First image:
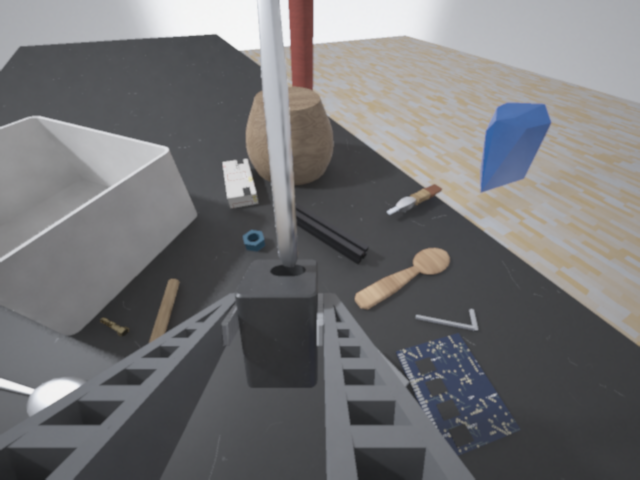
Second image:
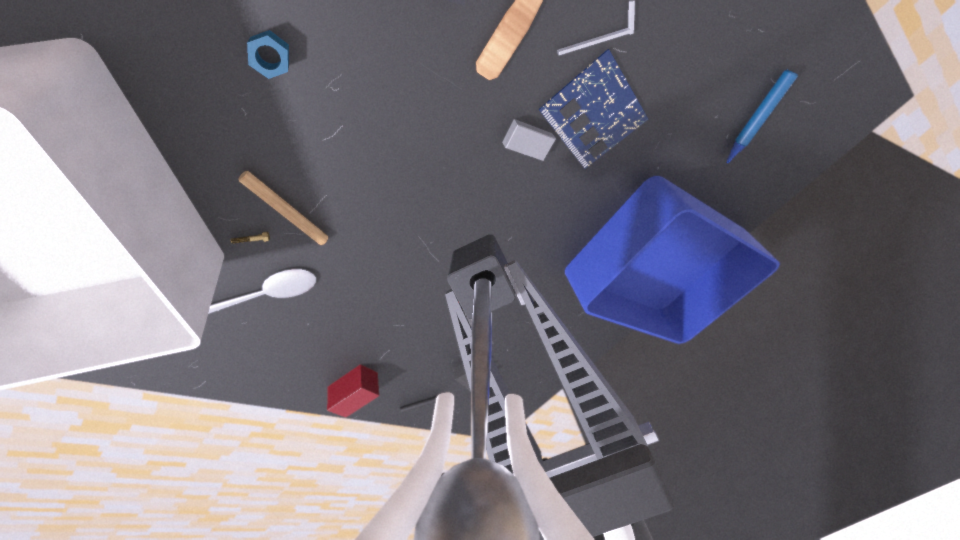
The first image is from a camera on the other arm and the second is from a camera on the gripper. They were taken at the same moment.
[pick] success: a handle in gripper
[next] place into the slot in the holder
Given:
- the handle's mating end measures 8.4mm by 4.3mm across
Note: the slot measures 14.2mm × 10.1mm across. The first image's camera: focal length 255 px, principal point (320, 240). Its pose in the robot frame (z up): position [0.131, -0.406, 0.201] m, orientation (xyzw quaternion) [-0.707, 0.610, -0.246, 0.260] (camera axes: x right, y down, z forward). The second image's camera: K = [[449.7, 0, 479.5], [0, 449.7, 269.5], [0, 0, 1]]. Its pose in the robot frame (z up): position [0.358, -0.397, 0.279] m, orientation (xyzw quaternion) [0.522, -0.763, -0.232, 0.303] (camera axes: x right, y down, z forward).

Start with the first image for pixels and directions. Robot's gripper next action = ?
Turn the handle 25° anticlockwise, as seen from its back end. Then slide it straight in.
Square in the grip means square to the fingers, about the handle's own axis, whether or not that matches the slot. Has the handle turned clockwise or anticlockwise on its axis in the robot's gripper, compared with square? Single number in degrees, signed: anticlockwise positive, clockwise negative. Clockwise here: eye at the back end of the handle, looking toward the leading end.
2
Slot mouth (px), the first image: (288, 270)
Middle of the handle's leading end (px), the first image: (289, 265)
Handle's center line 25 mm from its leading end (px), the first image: (284, 204)
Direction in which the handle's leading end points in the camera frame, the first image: [0.02, 0.92, 0.38]
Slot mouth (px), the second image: (482, 280)
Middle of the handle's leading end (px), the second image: (483, 281)
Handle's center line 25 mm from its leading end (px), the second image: (482, 301)
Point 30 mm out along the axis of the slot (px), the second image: (482, 304)
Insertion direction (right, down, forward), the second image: [0.01, -0.34, 0.94]
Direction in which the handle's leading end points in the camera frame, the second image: [0.02, -0.37, 0.93]
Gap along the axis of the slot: 1.9 mm
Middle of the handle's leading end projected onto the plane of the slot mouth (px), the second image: (483, 279)
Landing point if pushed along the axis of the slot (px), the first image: (289, 269)
